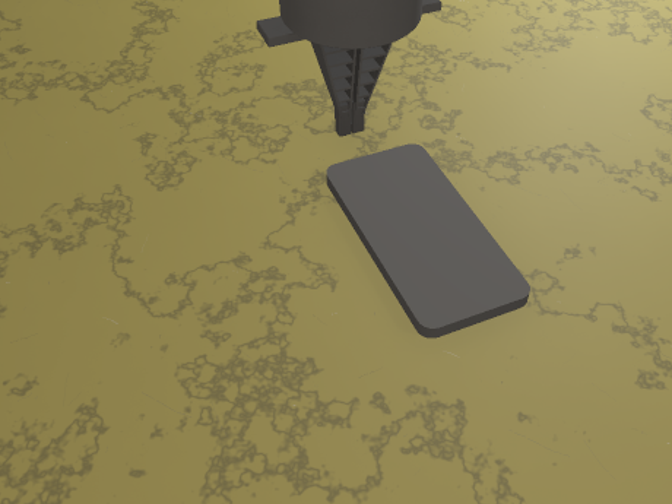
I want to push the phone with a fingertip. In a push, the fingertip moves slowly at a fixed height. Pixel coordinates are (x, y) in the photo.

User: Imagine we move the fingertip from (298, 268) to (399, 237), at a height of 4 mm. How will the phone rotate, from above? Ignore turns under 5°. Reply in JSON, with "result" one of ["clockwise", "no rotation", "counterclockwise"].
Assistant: {"result": "no rotation"}
